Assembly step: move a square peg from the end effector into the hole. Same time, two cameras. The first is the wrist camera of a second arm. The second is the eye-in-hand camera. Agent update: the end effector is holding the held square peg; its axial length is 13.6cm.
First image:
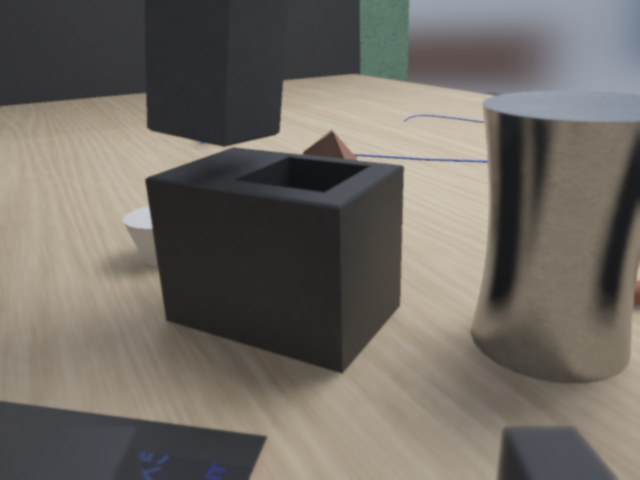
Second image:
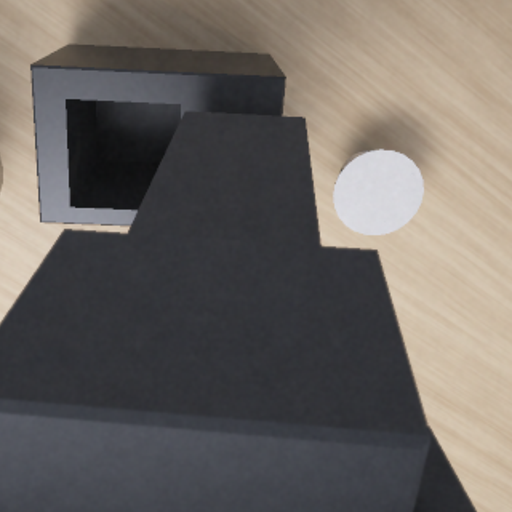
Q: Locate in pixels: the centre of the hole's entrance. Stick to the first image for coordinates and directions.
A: [304, 172]
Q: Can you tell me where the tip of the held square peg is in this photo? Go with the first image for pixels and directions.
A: [215, 133]
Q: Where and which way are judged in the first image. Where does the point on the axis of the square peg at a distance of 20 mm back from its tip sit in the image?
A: [217, 78]
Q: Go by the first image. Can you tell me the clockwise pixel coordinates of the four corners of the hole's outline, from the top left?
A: [233, 180], [288, 156], [371, 165], [324, 192]
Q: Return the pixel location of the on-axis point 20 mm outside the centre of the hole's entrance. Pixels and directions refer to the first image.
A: [302, 115]
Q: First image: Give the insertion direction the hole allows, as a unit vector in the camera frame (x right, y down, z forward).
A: [0.03, 0.93, 0.38]
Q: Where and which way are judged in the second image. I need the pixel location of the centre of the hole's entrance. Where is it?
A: [123, 157]
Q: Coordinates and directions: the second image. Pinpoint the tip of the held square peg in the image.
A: [242, 169]
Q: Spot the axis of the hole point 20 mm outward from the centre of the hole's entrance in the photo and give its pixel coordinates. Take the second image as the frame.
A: [115, 176]
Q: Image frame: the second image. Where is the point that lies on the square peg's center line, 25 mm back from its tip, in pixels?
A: [237, 202]
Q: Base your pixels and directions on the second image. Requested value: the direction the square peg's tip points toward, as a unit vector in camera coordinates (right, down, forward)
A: [0.09, -0.45, 0.89]
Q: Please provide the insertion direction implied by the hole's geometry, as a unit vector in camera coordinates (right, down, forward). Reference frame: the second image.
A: [-0.01, -0.39, 0.92]
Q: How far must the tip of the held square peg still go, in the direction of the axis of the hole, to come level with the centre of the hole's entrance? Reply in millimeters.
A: 11 mm
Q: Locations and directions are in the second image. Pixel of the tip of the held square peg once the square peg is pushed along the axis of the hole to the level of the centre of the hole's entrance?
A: [240, 158]
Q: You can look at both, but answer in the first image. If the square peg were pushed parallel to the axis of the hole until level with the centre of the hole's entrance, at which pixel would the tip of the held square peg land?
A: [218, 163]
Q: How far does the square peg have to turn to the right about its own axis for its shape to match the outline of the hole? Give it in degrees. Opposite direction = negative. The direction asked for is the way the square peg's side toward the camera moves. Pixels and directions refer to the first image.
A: -1
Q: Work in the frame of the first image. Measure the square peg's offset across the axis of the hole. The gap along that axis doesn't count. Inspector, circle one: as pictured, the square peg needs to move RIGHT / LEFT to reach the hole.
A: Right
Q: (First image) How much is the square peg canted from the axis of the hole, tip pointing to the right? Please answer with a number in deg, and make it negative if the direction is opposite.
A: -7
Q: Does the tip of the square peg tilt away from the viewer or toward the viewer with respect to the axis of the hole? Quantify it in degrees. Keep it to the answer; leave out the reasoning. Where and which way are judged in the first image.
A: 0°
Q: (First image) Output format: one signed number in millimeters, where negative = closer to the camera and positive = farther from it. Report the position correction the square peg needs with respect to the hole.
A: -21
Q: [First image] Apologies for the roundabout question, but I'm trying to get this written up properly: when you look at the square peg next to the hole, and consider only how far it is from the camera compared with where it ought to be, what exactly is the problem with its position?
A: It's too far from the camera
